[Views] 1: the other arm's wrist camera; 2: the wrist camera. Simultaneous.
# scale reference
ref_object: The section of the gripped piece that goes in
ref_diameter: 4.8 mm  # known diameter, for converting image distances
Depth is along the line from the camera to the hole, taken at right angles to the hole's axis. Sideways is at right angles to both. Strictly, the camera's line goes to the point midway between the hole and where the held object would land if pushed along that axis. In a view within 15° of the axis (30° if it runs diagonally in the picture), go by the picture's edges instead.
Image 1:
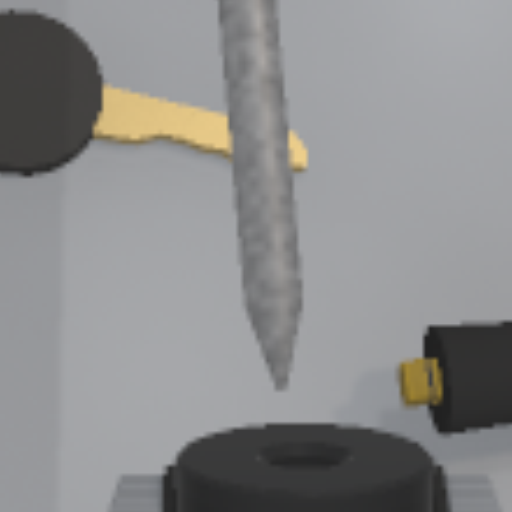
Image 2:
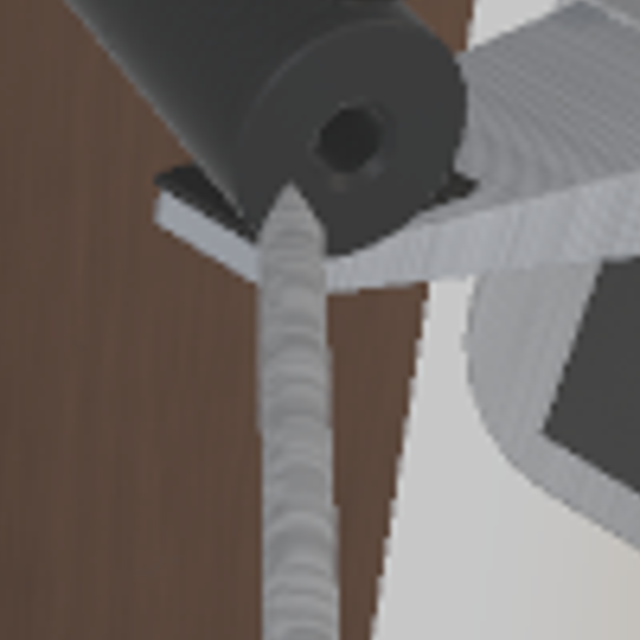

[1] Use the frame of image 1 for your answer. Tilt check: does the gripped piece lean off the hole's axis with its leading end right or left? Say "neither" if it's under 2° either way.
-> right
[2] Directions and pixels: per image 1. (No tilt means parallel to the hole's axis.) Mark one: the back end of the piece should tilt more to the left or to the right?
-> right
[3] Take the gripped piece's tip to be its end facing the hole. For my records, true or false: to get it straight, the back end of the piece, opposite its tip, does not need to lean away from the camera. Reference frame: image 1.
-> True
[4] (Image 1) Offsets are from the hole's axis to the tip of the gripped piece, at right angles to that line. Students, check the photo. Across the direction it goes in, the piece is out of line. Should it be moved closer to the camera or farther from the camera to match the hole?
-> Closer
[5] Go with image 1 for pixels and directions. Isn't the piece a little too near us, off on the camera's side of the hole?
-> No
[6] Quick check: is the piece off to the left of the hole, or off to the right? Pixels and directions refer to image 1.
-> It's off to the left.
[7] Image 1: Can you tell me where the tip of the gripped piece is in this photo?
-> [281, 391]
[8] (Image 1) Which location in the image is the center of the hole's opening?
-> [304, 454]
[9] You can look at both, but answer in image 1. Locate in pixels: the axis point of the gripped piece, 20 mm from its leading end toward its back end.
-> [260, 151]
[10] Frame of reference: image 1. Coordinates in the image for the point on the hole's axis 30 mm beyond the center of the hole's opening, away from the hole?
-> [308, 60]
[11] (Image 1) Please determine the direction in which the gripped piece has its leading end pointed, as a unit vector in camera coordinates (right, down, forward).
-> [0.09, 0.99, -0.07]
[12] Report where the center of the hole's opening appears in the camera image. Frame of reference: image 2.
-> [354, 145]
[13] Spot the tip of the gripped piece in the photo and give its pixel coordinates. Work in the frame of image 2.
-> [290, 187]
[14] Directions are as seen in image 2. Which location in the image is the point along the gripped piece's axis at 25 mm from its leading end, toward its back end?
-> [294, 375]
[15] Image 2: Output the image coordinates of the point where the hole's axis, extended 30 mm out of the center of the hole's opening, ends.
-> [536, 348]
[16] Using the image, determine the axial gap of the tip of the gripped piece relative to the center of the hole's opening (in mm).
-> 3 mm
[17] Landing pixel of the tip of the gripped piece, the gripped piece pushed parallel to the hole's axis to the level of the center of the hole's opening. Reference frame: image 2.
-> [271, 165]
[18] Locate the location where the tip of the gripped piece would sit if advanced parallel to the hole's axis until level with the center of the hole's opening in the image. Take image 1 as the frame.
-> [281, 432]
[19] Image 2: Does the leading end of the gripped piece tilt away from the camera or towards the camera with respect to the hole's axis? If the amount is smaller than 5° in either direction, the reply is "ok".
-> away
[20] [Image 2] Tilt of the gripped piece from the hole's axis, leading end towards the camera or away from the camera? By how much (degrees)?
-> away, 15°
